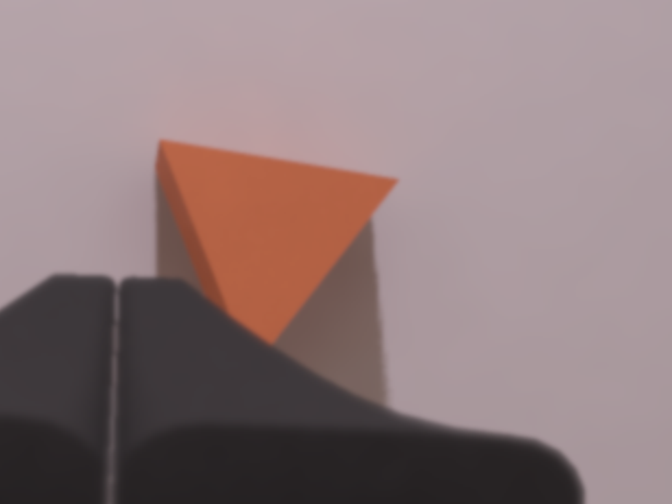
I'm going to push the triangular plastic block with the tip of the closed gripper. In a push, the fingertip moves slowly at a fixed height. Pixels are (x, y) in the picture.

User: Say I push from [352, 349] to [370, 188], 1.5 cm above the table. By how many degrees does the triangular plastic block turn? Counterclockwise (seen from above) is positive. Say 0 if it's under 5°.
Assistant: 16
